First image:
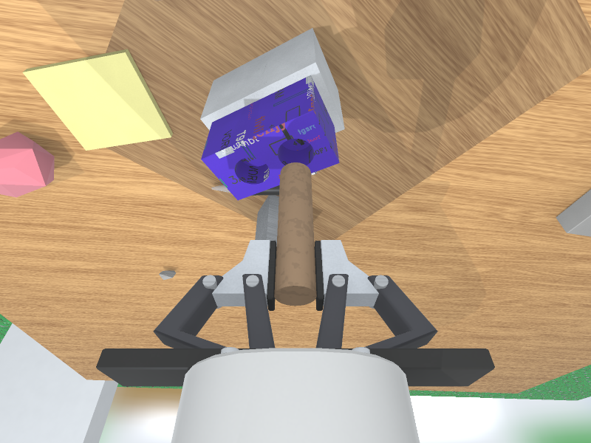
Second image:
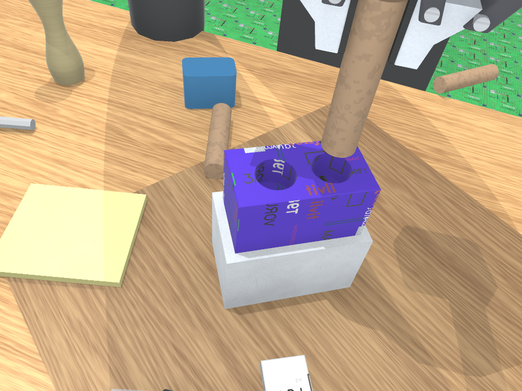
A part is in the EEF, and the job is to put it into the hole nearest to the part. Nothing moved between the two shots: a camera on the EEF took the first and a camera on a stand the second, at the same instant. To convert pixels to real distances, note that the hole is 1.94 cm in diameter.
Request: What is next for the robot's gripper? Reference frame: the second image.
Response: It's lined up and straight, so slide it straight in.
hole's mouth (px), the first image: [295, 154]
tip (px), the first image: [295, 174]
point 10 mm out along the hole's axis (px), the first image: [295, 166]
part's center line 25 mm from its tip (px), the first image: [295, 211]
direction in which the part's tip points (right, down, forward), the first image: [0.00, -0.76, 0.65]
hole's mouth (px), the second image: [331, 167]
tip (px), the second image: [338, 145]
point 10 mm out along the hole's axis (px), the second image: [336, 152]
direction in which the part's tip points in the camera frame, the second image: [-0.08, 0.64, 0.76]
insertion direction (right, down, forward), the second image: [-0.09, 0.65, 0.76]
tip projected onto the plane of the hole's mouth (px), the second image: [331, 169]
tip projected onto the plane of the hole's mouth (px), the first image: [295, 155]

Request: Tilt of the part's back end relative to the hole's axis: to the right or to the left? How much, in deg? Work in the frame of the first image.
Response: 0°
